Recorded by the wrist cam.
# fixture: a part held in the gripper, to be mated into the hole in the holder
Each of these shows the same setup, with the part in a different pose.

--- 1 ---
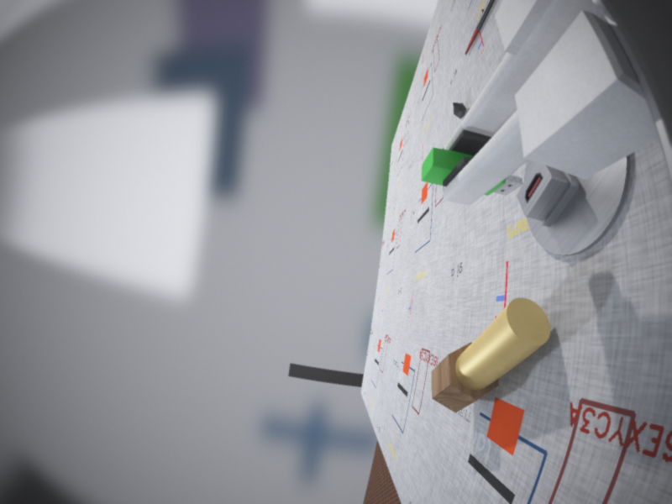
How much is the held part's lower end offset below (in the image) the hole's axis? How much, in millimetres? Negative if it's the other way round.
2

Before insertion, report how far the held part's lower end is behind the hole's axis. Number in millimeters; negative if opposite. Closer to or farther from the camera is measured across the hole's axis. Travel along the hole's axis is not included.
-3

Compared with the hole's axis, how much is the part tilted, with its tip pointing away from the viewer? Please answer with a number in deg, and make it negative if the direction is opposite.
0

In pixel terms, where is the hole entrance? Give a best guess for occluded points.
[532, 186]

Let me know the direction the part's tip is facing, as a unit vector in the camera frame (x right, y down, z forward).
[0.99, 0.15, -0.02]

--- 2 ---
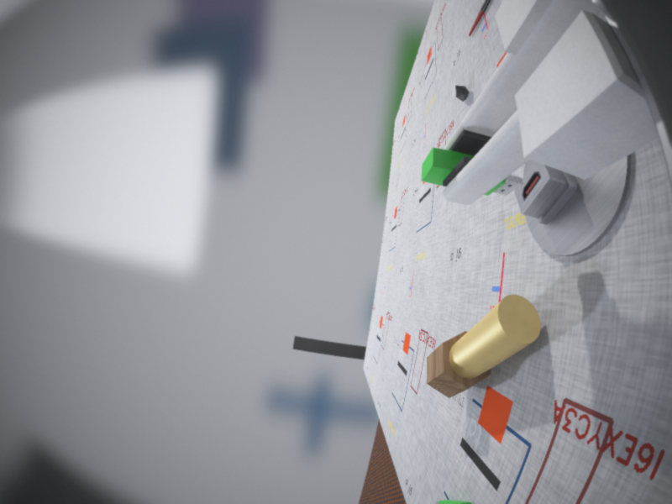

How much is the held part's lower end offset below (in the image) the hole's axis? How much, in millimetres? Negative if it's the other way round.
2

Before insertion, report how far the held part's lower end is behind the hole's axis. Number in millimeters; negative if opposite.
-2

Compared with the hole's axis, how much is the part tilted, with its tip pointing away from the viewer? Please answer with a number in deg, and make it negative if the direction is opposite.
0

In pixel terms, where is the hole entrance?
[530, 184]

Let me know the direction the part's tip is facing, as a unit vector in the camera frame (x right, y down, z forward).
[0.99, 0.15, -0.02]

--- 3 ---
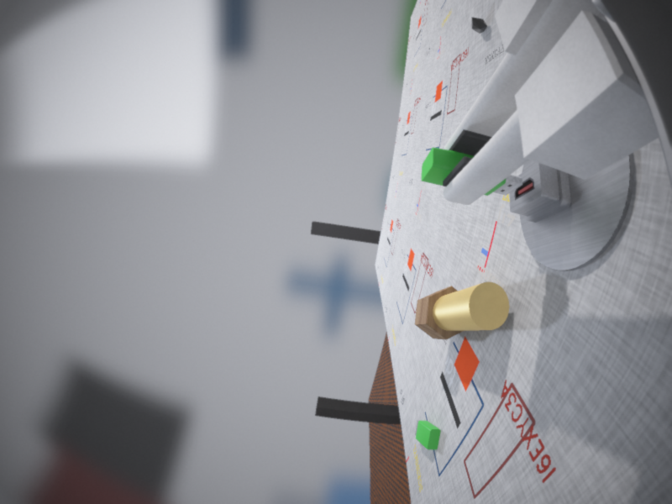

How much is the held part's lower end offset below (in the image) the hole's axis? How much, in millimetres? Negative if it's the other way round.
0

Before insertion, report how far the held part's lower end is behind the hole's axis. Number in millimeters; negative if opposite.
0

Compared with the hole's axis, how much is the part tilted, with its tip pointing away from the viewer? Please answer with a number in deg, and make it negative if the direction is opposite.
0

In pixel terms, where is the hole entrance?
[523, 188]

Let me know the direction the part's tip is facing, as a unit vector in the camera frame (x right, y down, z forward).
[0.99, 0.15, -0.02]
